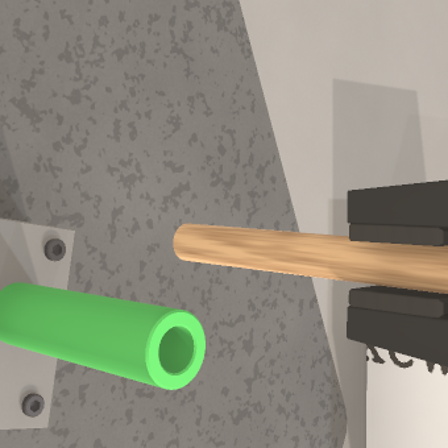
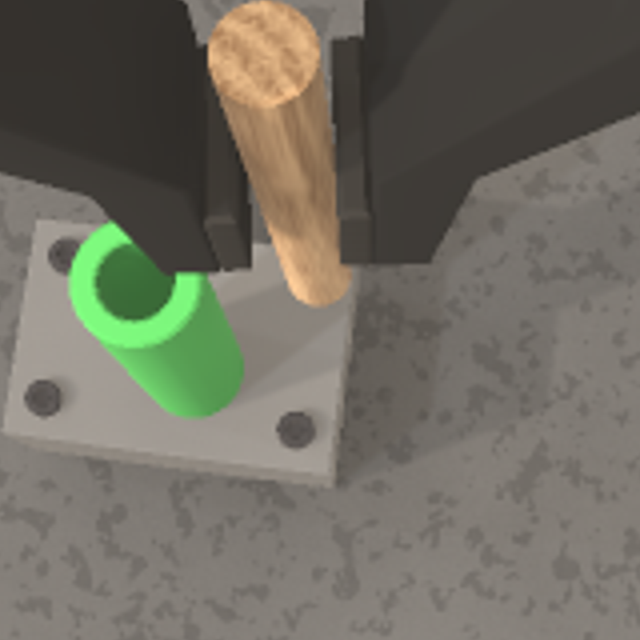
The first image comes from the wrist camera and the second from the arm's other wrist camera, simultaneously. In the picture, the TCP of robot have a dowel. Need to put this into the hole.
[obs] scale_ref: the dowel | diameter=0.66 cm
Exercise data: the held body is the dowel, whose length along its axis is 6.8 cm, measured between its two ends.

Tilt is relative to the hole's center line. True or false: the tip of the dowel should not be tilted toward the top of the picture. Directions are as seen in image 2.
True
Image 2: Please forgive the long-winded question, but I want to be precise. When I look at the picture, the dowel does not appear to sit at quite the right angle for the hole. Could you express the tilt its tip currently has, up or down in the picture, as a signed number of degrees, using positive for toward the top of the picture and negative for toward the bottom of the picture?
+2.2°
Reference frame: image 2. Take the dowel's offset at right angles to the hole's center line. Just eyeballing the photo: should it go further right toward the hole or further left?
It should go further left.
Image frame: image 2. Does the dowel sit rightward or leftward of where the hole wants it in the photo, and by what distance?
Rightward, 19 mm
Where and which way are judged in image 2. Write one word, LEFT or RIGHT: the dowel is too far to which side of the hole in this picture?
RIGHT
